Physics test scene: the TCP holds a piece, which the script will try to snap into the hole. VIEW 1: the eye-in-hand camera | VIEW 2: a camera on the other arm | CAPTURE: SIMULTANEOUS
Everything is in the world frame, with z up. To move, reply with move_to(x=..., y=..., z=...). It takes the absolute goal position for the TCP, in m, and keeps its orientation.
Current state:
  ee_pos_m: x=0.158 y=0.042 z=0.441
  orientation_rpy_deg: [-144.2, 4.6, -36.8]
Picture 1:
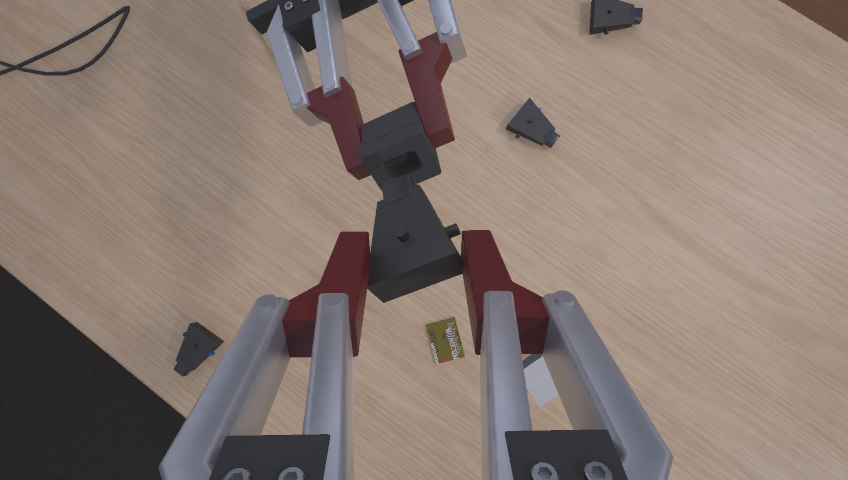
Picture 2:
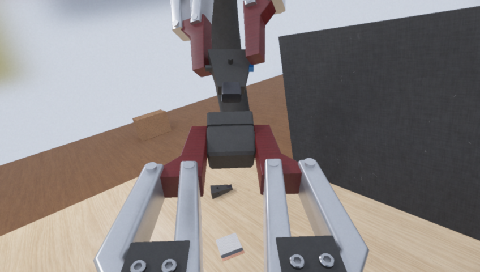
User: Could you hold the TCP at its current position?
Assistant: move_to(x=0.158, y=0.042, z=0.441)
